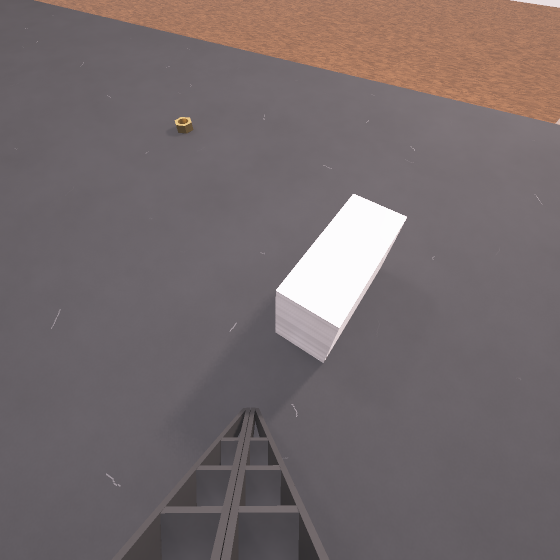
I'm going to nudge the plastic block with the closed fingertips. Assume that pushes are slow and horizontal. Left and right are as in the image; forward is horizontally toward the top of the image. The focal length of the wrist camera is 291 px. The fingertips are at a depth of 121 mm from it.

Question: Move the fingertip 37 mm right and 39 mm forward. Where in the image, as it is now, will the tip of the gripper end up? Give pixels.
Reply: [331, 326]

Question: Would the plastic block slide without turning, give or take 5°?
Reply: No.

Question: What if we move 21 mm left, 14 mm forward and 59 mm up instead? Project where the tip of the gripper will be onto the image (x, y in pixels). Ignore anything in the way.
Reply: [158, 319]
